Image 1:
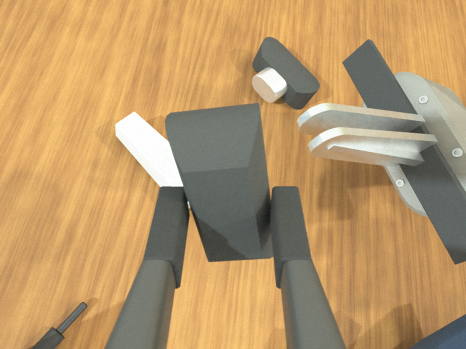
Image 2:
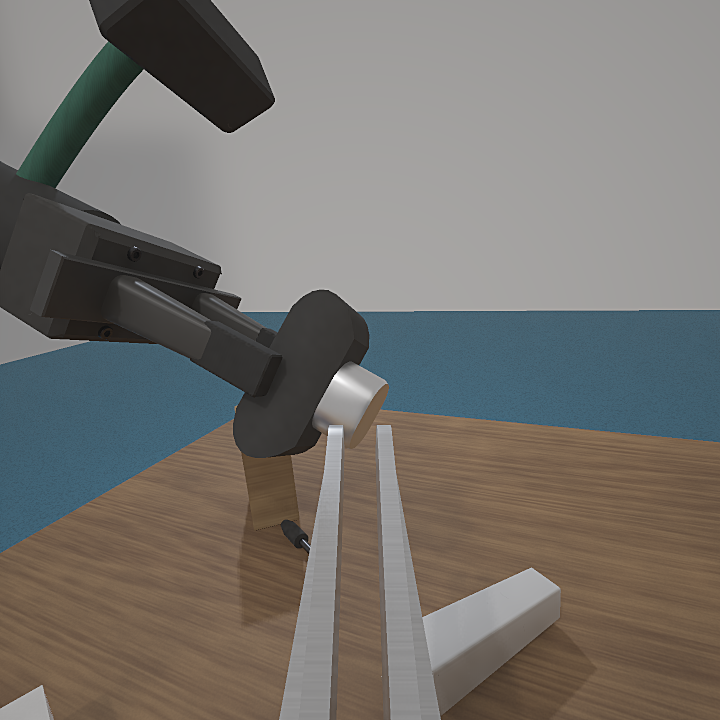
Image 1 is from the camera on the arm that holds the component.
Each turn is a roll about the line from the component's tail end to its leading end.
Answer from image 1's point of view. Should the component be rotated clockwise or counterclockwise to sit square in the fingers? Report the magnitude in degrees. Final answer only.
Clockwise, 8°
